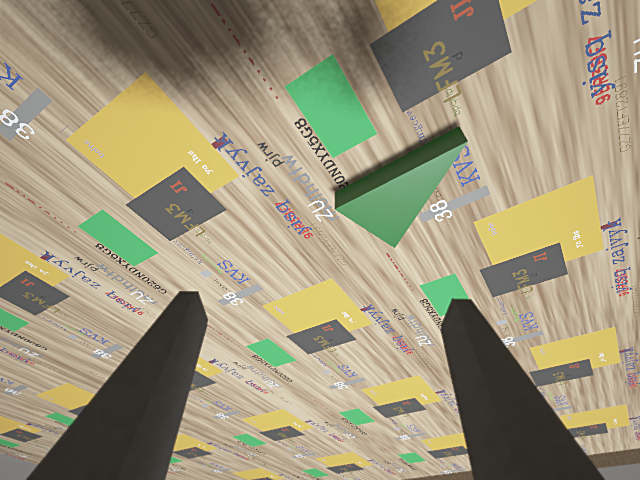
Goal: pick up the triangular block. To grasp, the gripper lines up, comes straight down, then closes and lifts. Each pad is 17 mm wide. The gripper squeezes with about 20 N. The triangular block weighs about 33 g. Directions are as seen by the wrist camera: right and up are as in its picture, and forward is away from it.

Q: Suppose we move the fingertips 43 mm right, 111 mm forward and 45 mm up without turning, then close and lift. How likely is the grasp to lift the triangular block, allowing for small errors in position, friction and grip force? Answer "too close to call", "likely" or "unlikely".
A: likely
